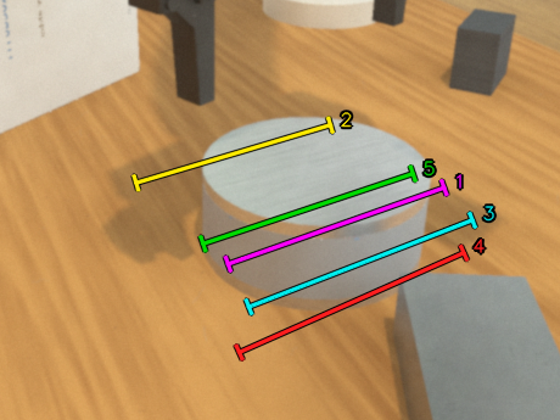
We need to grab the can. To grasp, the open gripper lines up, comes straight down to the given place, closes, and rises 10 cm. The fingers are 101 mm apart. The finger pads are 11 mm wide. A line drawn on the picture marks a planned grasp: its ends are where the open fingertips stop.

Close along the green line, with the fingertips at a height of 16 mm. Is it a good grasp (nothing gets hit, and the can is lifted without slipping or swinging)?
Yes
